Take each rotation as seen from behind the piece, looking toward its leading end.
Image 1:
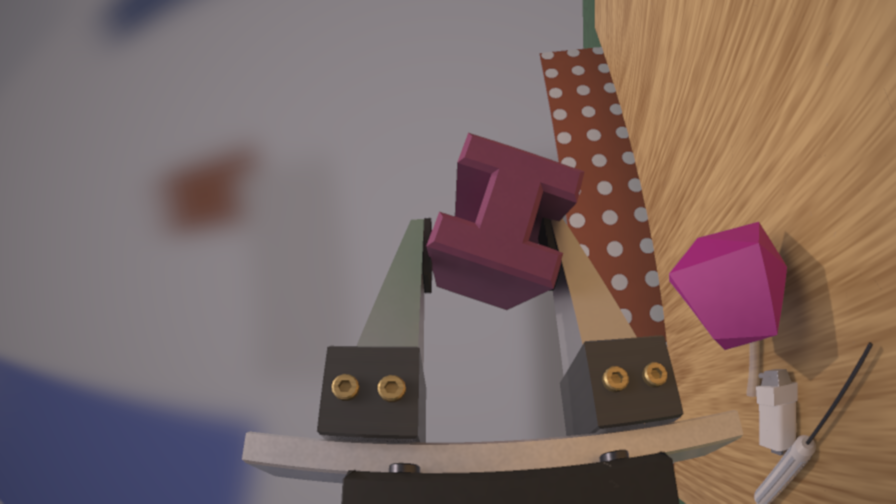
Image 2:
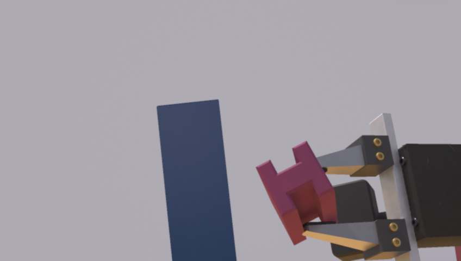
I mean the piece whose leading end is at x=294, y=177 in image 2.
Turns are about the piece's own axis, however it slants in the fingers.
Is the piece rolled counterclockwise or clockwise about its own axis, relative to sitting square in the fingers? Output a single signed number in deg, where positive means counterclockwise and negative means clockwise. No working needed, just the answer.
-20
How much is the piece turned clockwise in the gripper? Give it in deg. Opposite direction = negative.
20
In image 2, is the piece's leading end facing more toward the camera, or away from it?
Toward
